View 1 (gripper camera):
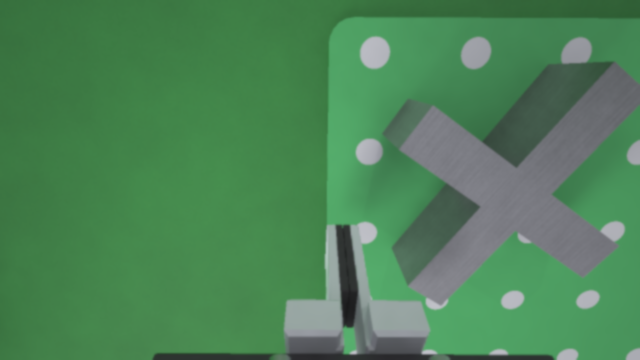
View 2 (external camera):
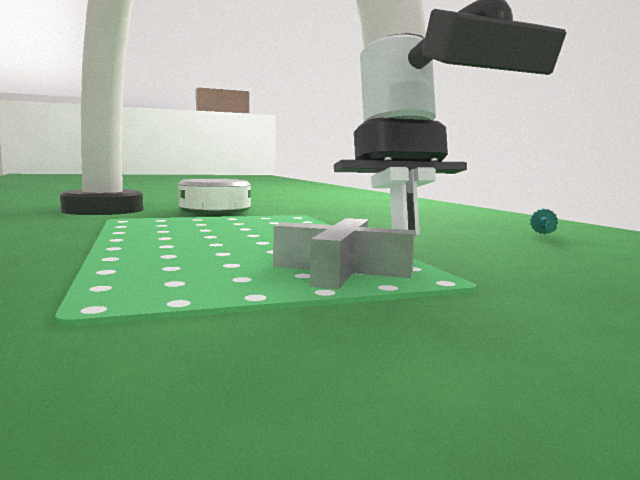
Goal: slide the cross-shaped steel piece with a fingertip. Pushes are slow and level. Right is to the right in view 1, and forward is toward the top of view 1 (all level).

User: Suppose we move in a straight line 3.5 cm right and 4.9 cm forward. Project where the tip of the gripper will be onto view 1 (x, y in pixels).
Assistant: [452, 110]

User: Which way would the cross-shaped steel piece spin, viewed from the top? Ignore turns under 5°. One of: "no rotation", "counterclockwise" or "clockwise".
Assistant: clockwise
